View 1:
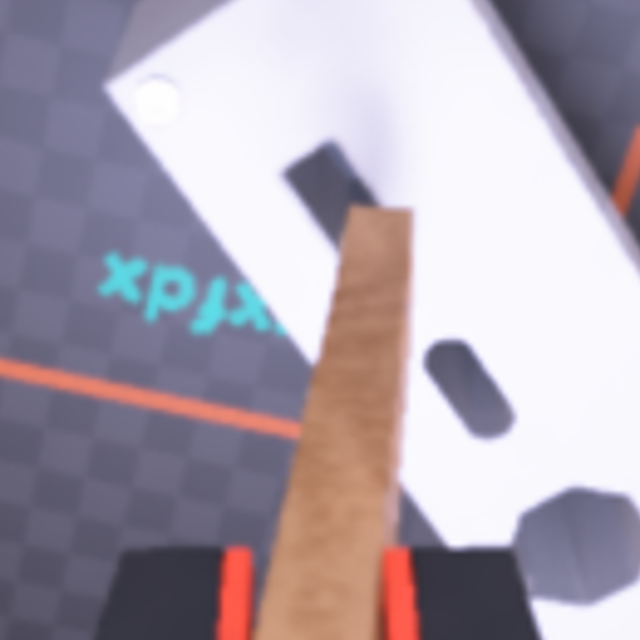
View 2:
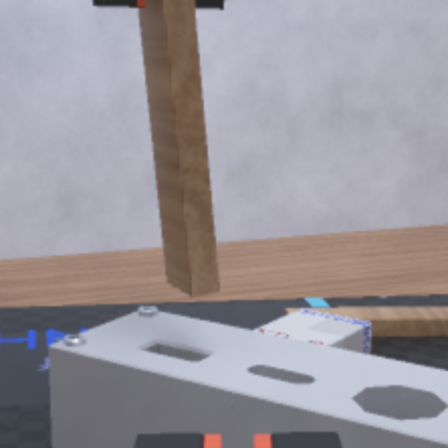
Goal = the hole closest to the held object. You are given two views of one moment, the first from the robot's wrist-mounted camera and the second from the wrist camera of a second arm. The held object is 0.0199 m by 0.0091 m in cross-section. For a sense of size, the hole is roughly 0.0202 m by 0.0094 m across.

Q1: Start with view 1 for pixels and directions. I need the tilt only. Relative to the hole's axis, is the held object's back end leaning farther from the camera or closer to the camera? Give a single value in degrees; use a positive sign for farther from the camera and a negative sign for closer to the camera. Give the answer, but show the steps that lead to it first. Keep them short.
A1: Tip at (382, 274)
50 mm back along its center line: (355, 454)
If it were straight, that would be at (402, 470)
The difference has a component of 18.3 px closer to the camera
At about 8.01 px/mm, that's 18.3 / 8.01 = 2.3 mm
Its back end leans asin(2.3 / 50) = 3° that way, so its tip points farther from the camera
Final answer: -3
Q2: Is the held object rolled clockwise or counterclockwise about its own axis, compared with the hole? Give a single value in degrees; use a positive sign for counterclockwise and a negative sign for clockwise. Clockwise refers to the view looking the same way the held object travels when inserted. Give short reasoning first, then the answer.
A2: Across its tip, its midline runs from (351, 273) to (412, 275)
Matched to the hole, that would run from (356, 289) to (407, 260)
So it's rolled about 33° clockwise
Final answer: -33
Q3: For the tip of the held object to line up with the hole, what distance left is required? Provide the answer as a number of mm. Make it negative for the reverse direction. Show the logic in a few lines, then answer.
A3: Tip at (382, 274), hole at (344, 211)
Gap along the axis ≈ 19.3 mm
Pushed straight in, it lands at (376, 219)
Its miss has a component of 31.3 px right
Scale that way ≈ 6.85 px/mm
Offset = 31.3 / 6.85 = 4.6 mm
Final answer: 4.6
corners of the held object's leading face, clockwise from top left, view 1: (352, 207), (414, 208), (410, 339), (351, 337)
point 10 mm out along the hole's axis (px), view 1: (346, 239)
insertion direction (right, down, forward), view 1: [0.01, -0.49, 0.87]
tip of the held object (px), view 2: (192, 287)
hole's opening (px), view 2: (176, 350)
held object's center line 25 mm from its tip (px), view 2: (184, 203)
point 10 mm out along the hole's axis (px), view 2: (176, 318)
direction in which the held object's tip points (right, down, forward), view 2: [0.08, 0.95, 0.31]
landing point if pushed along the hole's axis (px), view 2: (192, 350)
